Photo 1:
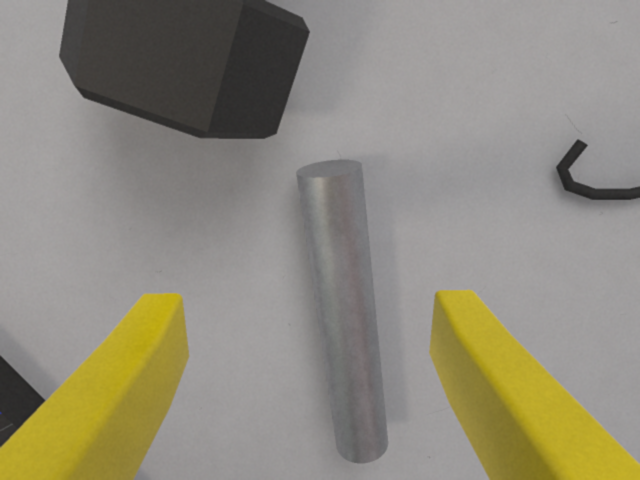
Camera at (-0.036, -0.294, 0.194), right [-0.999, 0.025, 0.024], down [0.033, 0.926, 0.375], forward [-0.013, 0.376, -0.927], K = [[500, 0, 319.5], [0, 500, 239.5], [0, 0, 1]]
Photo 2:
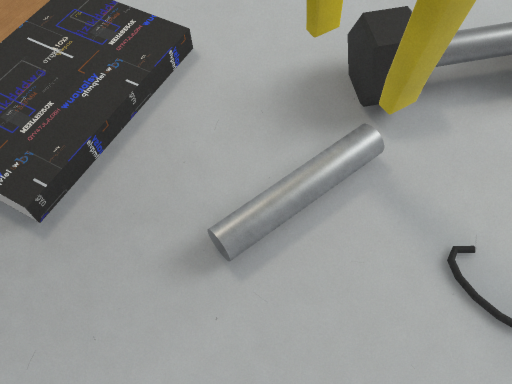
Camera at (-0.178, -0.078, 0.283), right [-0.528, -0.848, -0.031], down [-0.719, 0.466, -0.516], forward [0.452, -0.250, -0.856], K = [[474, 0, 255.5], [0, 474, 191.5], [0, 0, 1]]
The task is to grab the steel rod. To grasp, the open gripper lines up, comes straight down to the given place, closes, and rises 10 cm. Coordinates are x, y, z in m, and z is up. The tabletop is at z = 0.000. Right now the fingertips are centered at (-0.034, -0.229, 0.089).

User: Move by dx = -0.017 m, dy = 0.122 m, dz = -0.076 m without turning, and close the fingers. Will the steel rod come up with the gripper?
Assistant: No.
